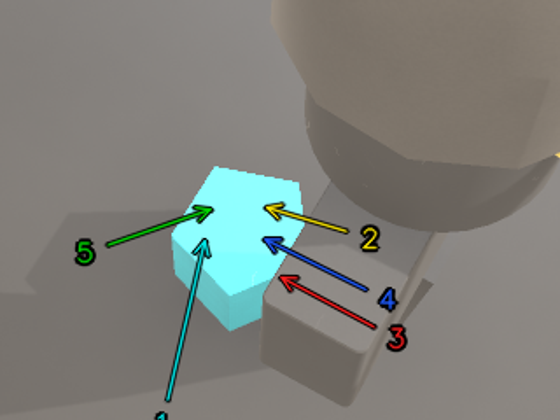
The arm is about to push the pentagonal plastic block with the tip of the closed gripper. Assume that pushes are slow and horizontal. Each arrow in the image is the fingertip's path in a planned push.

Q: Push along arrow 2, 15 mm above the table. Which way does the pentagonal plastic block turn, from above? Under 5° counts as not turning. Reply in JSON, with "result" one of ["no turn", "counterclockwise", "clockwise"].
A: {"result": "counterclockwise"}
